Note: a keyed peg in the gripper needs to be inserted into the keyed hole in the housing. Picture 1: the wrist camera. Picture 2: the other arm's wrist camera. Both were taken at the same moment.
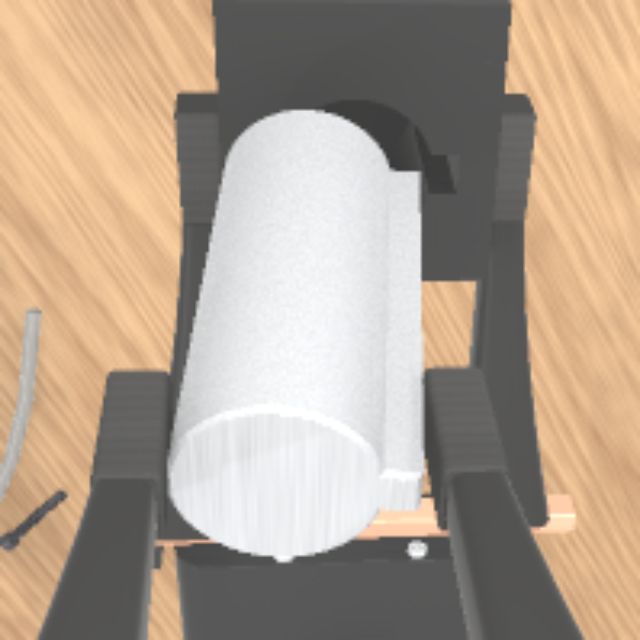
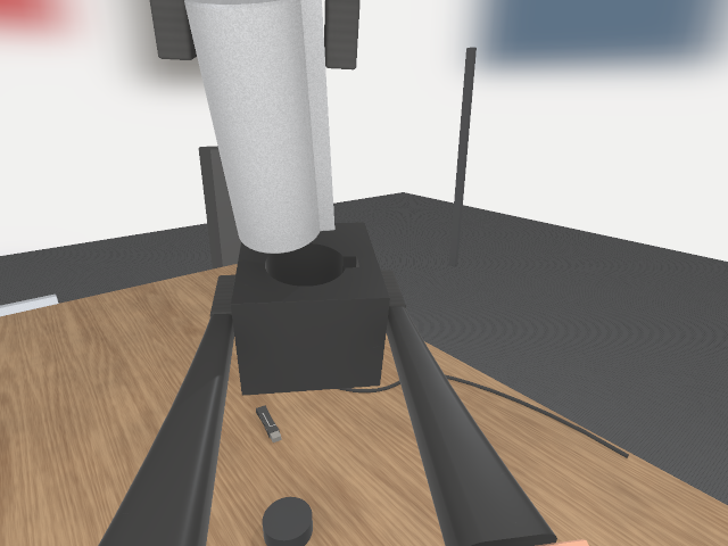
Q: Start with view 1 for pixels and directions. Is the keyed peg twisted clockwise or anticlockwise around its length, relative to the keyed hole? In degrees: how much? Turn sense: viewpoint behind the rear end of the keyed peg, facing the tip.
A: Clockwise, 1°
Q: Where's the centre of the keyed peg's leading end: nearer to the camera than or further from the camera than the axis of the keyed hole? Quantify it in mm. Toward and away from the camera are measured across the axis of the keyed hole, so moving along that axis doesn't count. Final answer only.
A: Nearer, 5.6 mm
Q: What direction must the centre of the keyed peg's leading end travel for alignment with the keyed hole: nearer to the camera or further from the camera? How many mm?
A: Further, 5.6 mm
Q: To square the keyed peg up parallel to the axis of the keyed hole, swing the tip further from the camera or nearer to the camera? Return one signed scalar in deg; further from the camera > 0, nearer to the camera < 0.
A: 7
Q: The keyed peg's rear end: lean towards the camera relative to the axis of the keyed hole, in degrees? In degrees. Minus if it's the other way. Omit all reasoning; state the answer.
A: -7
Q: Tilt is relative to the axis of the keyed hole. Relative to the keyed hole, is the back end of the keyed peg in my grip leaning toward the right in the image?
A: No
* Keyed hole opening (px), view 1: (354,174)
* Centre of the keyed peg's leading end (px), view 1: (308,181)
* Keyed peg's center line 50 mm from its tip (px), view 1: (290,358)
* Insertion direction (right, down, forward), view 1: [-0.10, -0.58, 0.81]
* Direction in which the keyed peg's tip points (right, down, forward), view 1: [-0.01, -0.68, 0.74]
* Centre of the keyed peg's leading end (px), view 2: (280,229)
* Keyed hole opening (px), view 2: (305,263)
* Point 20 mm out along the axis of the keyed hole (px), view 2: (305,217)
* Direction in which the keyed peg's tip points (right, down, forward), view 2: [0.01, 0.77, 0.64]
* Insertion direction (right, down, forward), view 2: [-0.06, 0.85, 0.53]
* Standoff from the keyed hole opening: 12.6 mm
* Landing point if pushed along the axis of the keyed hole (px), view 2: (281,257)
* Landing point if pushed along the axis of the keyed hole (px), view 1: (306,152)
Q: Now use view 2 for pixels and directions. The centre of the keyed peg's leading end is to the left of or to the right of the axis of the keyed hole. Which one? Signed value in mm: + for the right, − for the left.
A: -9.4
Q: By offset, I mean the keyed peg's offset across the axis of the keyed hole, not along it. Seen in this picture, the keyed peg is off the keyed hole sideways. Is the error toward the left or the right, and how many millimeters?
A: Toward the left, 9.4 mm
